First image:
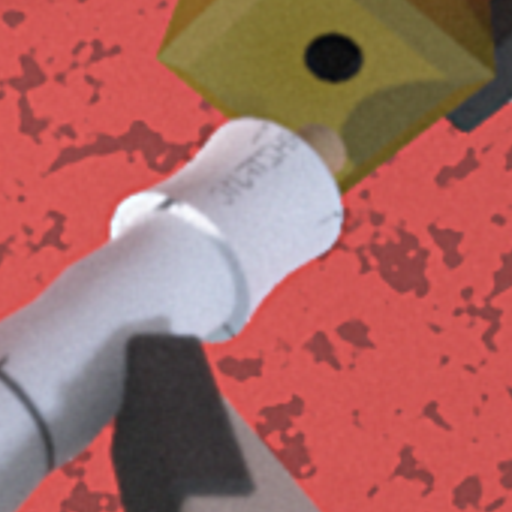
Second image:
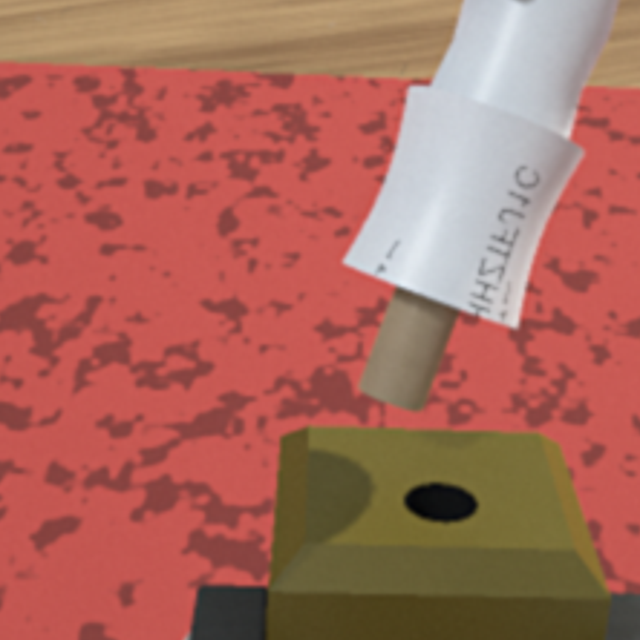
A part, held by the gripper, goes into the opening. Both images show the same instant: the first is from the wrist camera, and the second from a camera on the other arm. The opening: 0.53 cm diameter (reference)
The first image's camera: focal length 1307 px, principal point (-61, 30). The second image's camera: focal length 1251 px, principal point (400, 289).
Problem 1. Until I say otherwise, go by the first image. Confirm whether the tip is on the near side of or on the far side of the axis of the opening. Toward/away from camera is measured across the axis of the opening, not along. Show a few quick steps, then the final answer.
The first image: tip at (321, 147), opening at (333, 58)
The second image: tip at (389, 400), opening at (440, 502)
Let g be the gap along the axis, d the offset away from the first image's camera, and s the offset to the right in the first image
s ≈ 0.0 mm
In the first image it looks 8.0 mm out along the axis: 0.47 g + 0.88 d = 8.0
In the second image it looks 6.9 mm out along the axis: 0.85 g + 0.38 d - 0.37 s = 6.9
Solving: g = 5.3 mm, d = 6.2 mm
=> far side
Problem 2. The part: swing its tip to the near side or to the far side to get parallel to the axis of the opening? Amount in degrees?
4 degrees to the far side
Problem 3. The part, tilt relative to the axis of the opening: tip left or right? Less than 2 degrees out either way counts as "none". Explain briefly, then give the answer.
Tip at (321, 147)
30 mm back along its center line: (110, 325)
If it were straight, that would be at (290, 369)
The difference has a component of 187.9 px left
At about 14.09 px/mm, that's 187.9 / 14.09 = 13.3 mm
Its rear end leans asin(13.3 / 30) = 26° that way, so its tip points right
=> right
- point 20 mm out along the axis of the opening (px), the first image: (316, 177)
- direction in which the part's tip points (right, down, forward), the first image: [0.70, -0.40, 0.59]
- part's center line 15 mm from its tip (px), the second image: (463, 205)
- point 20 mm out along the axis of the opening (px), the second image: (463, 235)
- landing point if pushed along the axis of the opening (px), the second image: (385, 464)
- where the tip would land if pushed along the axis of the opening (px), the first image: (325, 117)
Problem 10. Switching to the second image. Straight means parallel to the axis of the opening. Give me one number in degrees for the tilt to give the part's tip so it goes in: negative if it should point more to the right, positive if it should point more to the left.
-17°
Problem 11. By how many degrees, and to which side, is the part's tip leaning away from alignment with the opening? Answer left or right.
17 degrees, left
